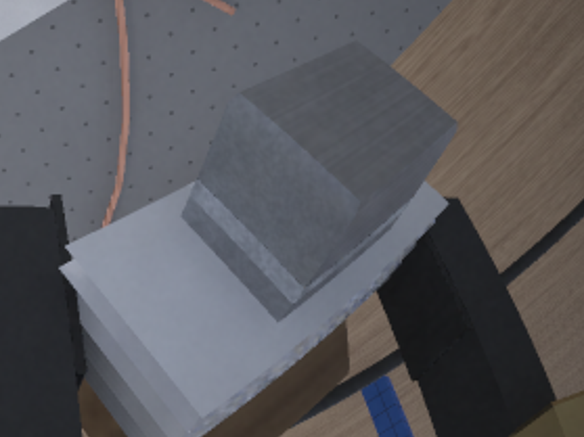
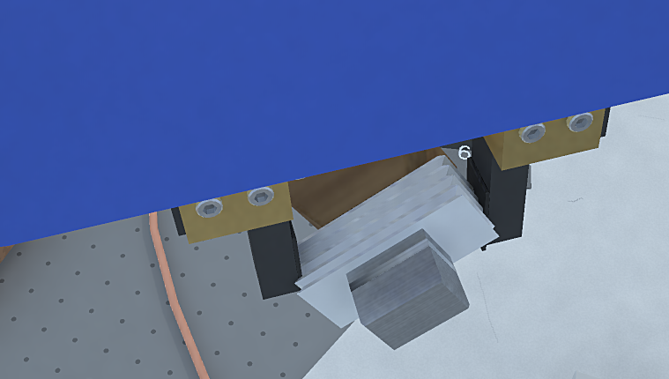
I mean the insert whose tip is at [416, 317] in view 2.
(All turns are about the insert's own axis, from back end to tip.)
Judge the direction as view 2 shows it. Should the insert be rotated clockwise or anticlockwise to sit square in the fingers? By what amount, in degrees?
clockwise, 29°

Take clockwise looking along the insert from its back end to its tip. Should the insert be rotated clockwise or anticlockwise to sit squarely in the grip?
anticlockwise

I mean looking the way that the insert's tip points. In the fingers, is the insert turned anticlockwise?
no
